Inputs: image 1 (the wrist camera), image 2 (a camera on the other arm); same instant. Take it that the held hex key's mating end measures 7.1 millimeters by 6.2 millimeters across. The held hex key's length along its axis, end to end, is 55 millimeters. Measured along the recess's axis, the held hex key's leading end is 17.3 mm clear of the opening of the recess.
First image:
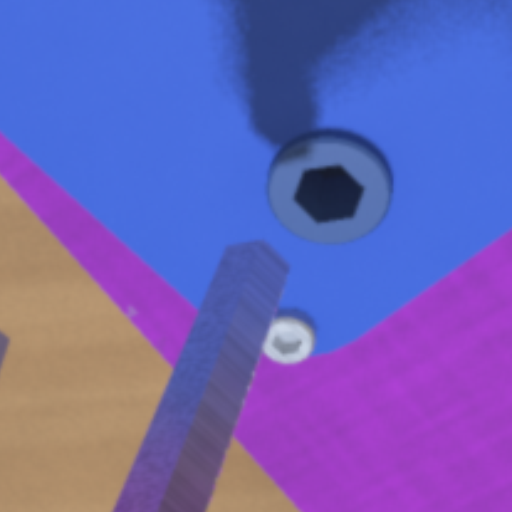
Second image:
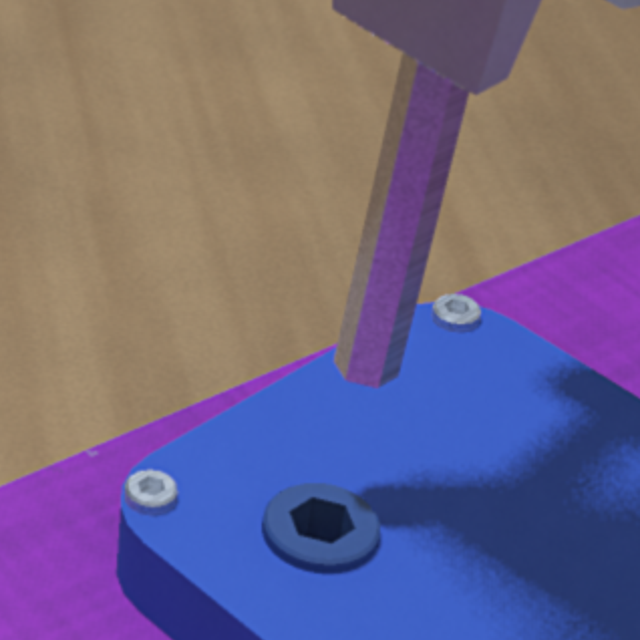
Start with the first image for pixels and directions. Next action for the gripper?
Tilt the held hex key's back end 5 deg to the right and 3 deg away from the viewer, pivoting on its leading end. Roll it 3 deg clockwise, as seen from its back end. Move the held hex key 6 mm to the right and 2 mm away from the viewer. Then push it straight in.
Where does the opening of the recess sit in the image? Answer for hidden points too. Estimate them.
(328, 194)
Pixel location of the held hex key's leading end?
(255, 268)
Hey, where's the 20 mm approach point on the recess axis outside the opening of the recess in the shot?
(309, 316)
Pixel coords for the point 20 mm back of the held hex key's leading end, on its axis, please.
(203, 402)
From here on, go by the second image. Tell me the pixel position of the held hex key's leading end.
(365, 371)
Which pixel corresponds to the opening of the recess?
(322, 520)
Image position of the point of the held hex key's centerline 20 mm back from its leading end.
(402, 213)
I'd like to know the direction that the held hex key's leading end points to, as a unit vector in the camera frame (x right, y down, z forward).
[-0.08, 0.81, 0.58]
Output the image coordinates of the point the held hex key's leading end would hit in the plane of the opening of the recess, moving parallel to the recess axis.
(345, 488)
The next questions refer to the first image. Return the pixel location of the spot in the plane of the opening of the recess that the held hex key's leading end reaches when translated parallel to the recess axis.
(276, 166)
